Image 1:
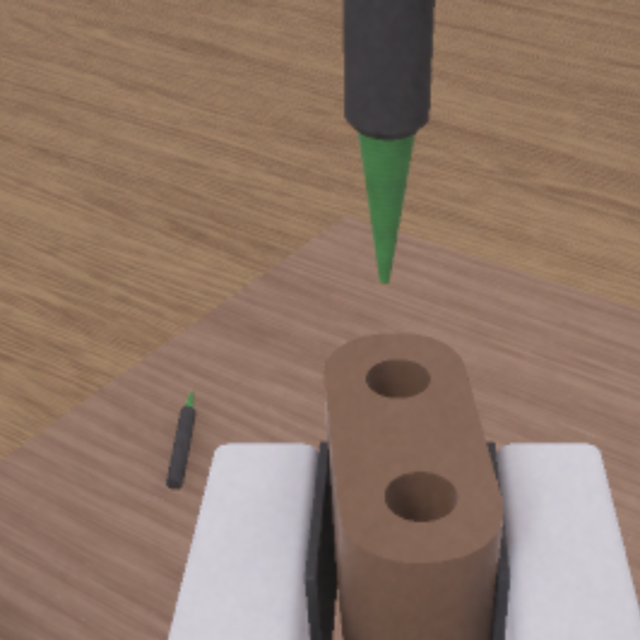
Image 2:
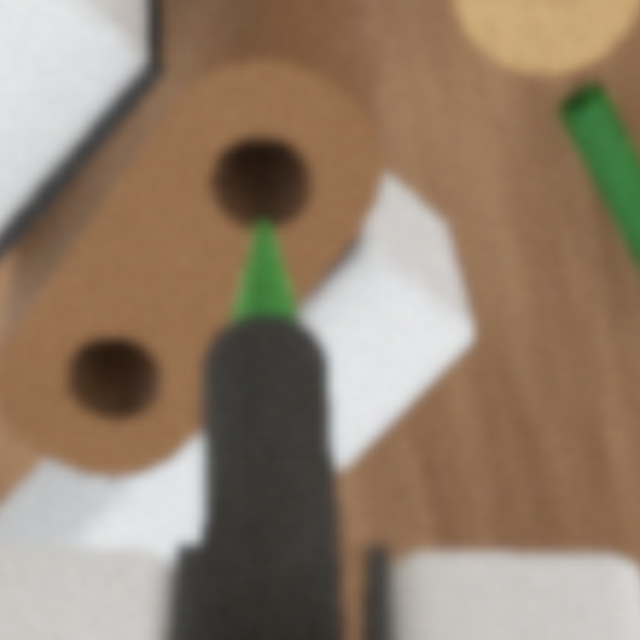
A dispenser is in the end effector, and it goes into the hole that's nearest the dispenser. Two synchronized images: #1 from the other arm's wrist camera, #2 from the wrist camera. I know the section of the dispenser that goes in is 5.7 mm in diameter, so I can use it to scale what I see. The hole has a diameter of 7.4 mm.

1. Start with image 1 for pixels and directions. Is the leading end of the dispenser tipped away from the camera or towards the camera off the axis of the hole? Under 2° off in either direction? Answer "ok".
ok

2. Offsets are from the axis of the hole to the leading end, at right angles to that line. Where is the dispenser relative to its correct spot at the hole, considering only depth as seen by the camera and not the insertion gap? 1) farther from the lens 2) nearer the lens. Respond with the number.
1

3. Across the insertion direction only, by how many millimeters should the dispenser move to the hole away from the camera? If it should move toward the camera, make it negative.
-2.0 mm

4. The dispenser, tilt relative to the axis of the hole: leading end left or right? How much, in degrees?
left, 1.1°

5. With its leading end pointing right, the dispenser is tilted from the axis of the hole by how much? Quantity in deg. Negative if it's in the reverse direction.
-1.1
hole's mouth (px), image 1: x=398, y=378
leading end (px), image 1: x=384, y=281
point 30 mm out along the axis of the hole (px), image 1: x=399, y=112
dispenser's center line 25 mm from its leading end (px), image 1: x=388, y=31
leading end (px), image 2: x=263, y=228
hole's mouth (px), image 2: x=261, y=184
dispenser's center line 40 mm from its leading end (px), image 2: x=271, y=588
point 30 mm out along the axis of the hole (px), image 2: x=259, y=411
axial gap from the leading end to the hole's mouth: 0.0113 m
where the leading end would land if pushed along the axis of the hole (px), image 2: x=264, y=151
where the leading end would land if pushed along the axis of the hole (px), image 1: x=384, y=367
